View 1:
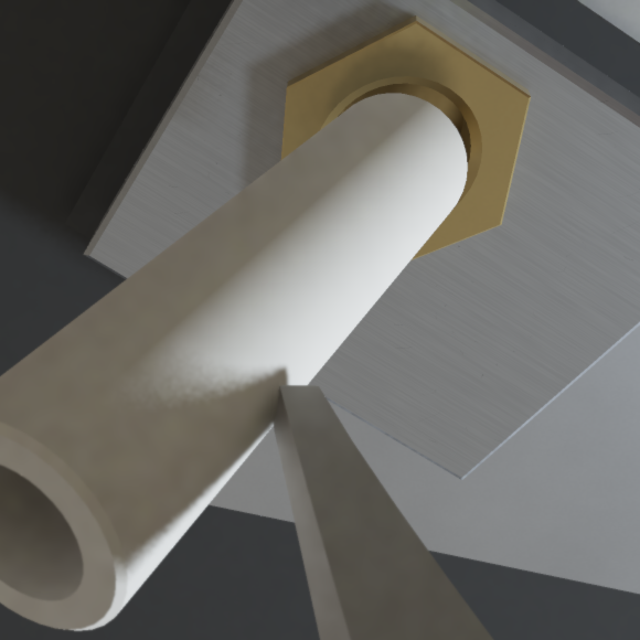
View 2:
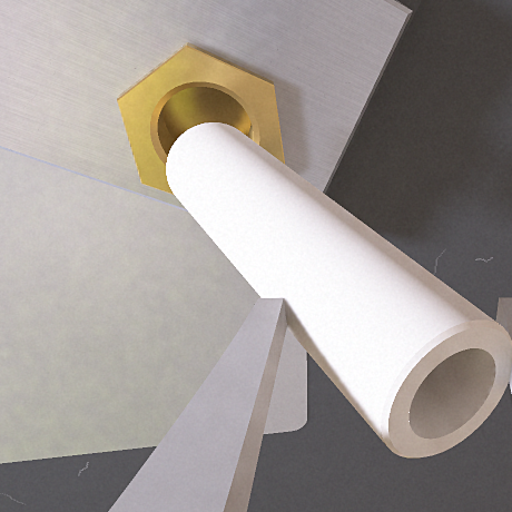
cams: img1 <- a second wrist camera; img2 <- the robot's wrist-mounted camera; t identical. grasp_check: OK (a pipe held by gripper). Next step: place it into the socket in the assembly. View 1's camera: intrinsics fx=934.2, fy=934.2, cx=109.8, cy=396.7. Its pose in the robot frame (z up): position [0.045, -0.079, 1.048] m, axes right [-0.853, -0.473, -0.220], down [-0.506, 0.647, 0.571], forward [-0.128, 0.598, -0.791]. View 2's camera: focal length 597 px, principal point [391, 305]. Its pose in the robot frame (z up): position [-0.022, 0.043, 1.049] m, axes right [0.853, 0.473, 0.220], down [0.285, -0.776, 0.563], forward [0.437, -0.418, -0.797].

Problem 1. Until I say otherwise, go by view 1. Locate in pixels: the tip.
[392, 166]
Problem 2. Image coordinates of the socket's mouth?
[395, 158]
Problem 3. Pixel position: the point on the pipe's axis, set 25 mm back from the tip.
[343, 214]
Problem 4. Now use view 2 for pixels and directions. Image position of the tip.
[213, 168]
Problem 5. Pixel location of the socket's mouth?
[206, 135]
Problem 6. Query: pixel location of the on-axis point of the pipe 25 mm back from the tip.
[244, 197]
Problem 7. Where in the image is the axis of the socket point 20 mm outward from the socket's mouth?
[204, 158]
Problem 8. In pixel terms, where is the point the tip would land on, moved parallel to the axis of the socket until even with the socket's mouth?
[214, 149]
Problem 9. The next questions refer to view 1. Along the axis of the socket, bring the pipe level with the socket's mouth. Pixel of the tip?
[390, 136]
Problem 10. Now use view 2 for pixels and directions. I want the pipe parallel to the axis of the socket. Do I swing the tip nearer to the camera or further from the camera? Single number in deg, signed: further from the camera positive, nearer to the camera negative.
-5
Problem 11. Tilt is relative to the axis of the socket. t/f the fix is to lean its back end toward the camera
false
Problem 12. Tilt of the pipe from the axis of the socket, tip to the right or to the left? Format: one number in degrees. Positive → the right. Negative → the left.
-20
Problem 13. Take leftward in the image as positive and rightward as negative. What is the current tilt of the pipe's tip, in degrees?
20°
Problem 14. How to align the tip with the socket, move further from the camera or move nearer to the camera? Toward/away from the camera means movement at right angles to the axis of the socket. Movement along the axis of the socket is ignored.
Nearer
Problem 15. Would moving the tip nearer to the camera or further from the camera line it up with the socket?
Nearer
